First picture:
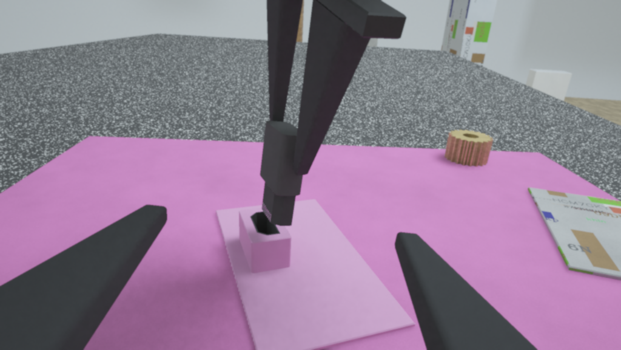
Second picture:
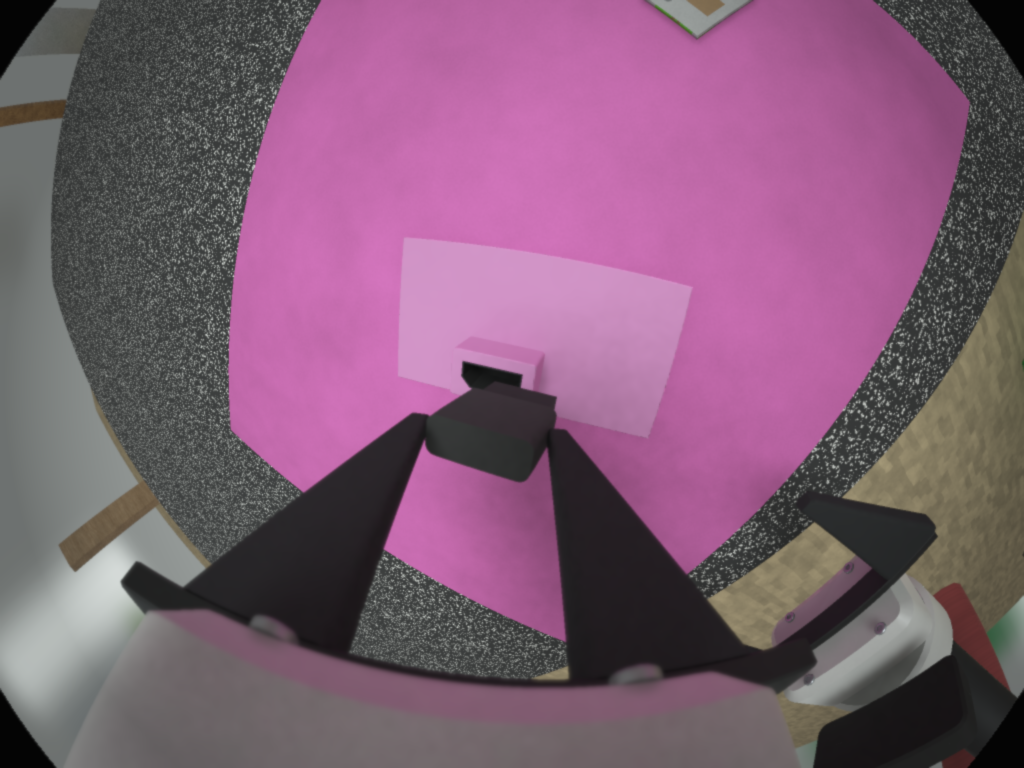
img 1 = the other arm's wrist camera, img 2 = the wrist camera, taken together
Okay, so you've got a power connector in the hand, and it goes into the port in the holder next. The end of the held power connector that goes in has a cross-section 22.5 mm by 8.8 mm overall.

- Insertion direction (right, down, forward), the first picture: [-0.05, 0.92, 0.40]

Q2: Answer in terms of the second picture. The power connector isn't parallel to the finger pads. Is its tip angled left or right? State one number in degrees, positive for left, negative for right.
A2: -18.1

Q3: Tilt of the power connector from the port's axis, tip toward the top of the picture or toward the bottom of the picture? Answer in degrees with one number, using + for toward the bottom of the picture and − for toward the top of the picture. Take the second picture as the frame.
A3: 7.4

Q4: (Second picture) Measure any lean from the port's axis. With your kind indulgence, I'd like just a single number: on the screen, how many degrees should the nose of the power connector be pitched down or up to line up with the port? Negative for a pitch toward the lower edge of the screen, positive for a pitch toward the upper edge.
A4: +7.4°

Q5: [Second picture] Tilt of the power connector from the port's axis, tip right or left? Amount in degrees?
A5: Right, 2.8°
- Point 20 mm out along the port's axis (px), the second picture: [471, 401]
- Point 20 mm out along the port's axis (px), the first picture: [264, 187]
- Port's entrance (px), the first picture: [263, 222]
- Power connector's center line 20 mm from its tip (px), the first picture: [280, 175]

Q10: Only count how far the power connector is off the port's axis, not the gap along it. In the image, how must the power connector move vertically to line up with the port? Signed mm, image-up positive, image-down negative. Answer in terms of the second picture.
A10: +0.9 mm
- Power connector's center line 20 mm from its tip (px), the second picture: [504, 419]
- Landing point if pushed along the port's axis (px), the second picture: [531, 386]
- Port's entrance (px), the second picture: [490, 380]
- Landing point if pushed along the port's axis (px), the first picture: [274, 239]
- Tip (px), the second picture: [523, 400]
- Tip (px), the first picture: [274, 215]
